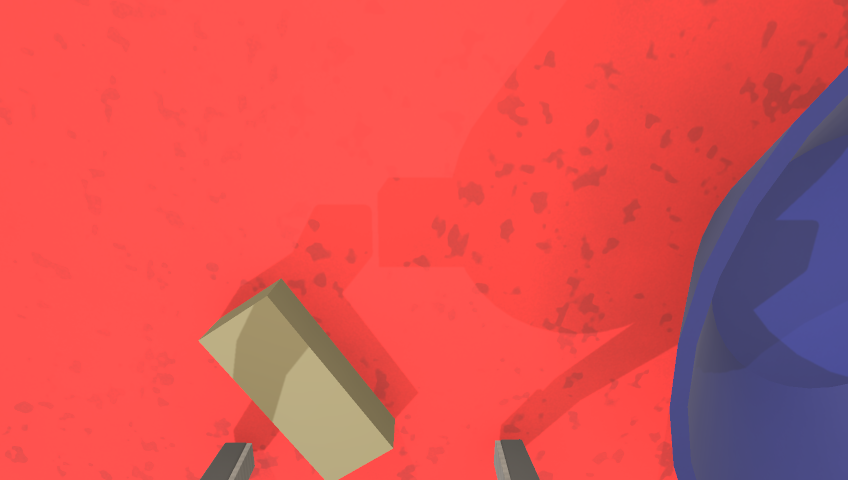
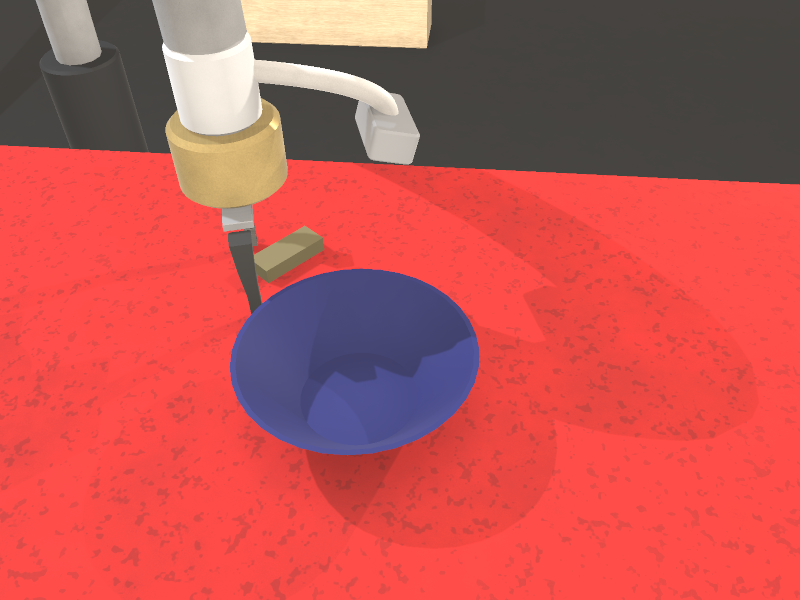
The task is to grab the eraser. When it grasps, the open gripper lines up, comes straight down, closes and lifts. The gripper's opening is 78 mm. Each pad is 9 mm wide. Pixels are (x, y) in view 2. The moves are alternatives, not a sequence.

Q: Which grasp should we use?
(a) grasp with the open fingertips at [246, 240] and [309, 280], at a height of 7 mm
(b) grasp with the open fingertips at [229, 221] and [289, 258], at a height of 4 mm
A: (a)

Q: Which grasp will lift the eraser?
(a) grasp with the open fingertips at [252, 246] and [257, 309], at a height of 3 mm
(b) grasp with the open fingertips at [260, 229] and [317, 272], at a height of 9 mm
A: (b)

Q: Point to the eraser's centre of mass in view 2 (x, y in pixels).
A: [287, 253]

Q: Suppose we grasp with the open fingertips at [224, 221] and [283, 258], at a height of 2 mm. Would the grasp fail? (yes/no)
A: yes

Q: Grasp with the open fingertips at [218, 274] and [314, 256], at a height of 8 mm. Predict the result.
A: It slips out as the fingers close.

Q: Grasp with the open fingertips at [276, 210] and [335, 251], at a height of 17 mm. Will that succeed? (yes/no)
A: no

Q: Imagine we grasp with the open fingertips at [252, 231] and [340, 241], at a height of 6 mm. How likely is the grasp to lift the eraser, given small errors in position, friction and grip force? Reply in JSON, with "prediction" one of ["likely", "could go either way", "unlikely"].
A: {"prediction": "could go either way"}
